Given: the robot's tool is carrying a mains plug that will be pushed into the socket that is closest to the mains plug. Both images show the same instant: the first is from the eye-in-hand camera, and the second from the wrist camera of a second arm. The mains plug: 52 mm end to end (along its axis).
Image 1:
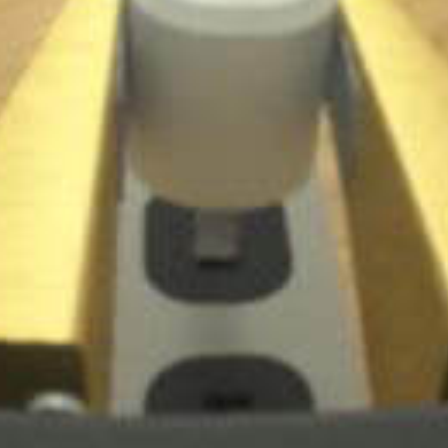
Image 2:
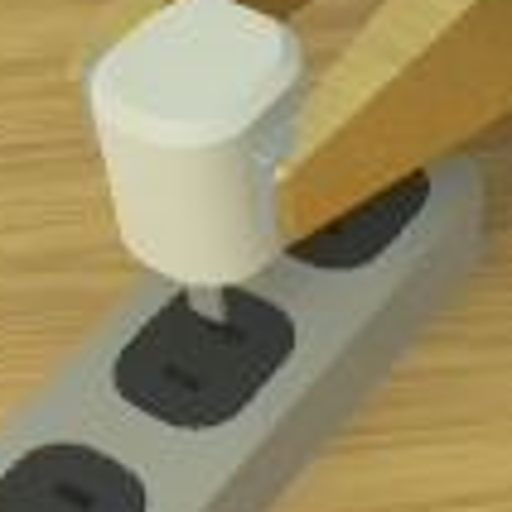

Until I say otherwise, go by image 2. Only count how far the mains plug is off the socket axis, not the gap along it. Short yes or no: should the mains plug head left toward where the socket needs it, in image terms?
Yes
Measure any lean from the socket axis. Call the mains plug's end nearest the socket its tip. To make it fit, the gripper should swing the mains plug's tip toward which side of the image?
Left
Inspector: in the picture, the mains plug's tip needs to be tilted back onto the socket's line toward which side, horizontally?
Left
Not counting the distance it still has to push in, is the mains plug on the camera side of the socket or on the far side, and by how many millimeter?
On the far side, 4.9 mm.
